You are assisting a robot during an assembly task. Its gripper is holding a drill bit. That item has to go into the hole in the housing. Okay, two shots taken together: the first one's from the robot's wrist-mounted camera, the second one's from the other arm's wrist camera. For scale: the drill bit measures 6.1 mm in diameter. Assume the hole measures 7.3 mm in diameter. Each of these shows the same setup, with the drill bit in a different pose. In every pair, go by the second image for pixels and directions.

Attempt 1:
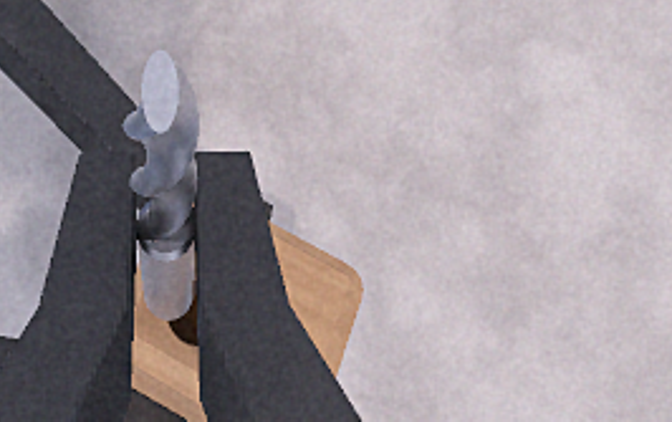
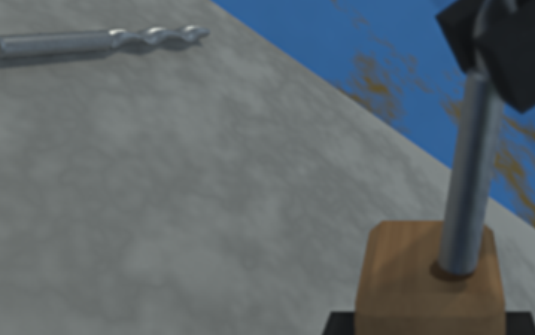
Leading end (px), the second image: [456, 265]
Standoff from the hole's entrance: 2.9 mm

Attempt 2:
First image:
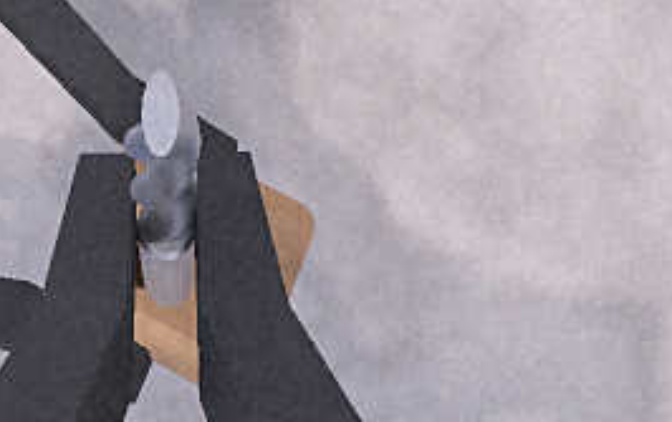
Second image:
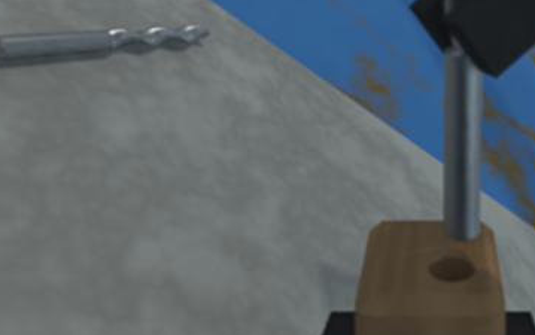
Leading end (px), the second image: [461, 233]
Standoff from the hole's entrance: 3.8 mm

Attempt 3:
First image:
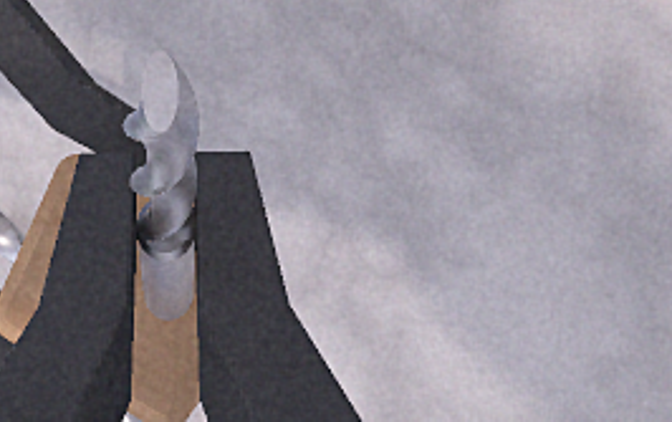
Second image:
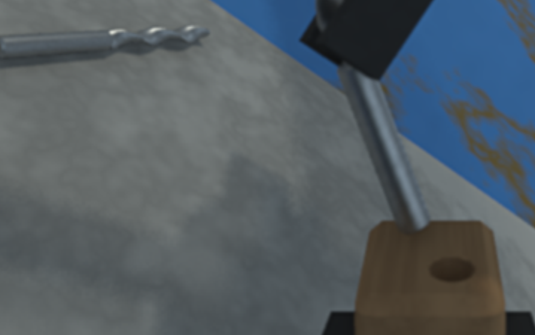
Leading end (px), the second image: [415, 226]
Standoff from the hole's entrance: 1.4 mm
